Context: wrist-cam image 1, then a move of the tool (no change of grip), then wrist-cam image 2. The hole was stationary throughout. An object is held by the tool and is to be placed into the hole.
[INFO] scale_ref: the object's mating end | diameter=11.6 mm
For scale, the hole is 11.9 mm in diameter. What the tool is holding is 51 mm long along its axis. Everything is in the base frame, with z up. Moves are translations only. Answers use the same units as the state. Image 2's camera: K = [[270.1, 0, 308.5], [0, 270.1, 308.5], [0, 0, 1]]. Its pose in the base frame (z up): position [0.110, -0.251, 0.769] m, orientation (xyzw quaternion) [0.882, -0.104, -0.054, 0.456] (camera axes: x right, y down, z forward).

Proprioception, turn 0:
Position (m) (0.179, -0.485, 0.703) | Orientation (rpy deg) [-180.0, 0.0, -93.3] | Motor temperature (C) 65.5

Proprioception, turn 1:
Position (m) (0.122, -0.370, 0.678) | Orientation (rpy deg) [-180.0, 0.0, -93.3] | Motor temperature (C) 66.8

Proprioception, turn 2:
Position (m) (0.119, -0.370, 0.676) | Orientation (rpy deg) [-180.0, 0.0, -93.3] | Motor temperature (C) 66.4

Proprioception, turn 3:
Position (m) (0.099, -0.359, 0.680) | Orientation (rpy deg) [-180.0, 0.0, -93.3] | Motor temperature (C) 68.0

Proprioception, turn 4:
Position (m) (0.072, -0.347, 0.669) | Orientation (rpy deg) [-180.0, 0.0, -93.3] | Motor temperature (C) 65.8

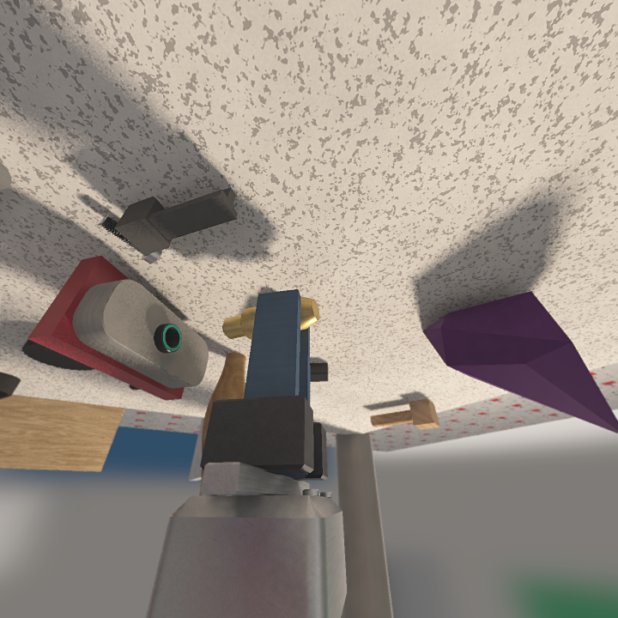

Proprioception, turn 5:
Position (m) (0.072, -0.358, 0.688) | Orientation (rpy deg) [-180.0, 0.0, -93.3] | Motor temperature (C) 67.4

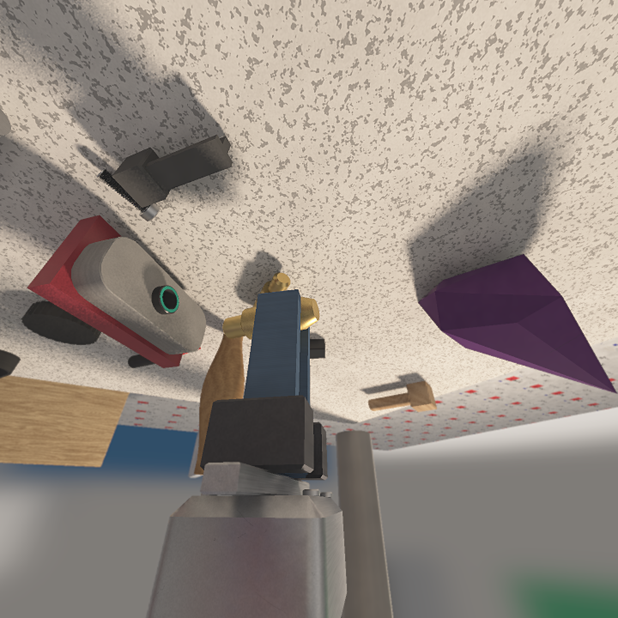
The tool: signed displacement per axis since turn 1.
(-0.050, 0.012, 0.010)
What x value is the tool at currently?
0.072 m
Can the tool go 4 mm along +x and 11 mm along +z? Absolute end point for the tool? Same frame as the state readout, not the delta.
(0.076, -0.358, 0.699)
